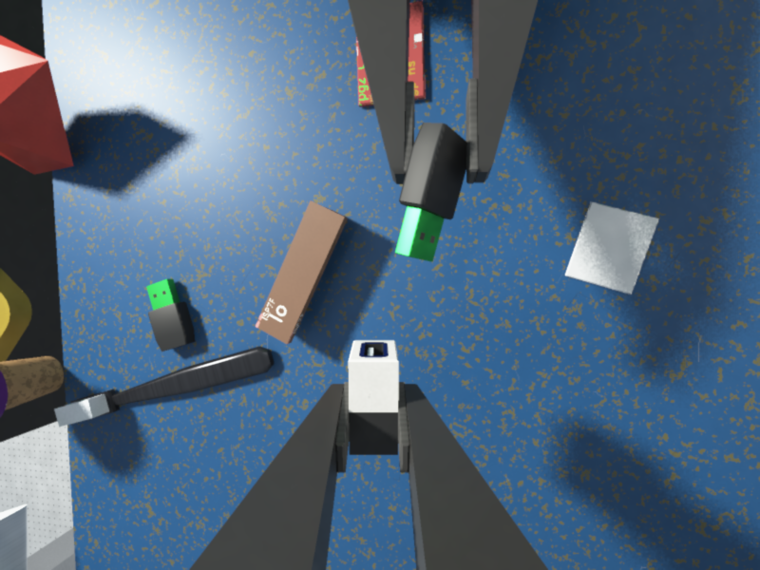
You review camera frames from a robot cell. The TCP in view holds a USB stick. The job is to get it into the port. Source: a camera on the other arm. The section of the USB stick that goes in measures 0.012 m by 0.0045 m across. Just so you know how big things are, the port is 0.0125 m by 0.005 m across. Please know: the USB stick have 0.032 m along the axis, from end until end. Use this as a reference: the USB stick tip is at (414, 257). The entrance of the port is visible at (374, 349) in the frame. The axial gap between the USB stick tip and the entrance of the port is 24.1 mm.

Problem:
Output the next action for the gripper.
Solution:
Tilt the USB stick's back end 14° left, pivoting on its tip. Twist it 37° counterclockwise, as seen from its back end. Shift the USB stick 10.5 mm left. Then guide it straight in.
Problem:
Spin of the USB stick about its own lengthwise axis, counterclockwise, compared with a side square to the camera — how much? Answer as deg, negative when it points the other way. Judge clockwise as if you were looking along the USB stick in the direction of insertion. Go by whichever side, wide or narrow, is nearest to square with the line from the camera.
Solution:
-32
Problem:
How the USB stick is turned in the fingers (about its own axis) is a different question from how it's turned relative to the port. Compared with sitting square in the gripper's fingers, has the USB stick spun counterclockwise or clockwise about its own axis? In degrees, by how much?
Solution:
30° clockwise
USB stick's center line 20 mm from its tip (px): (434, 180)
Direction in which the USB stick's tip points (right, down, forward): [-0.25, 0.96, 0.11]
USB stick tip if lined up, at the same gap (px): (373, 257)
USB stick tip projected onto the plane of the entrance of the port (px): (413, 349)
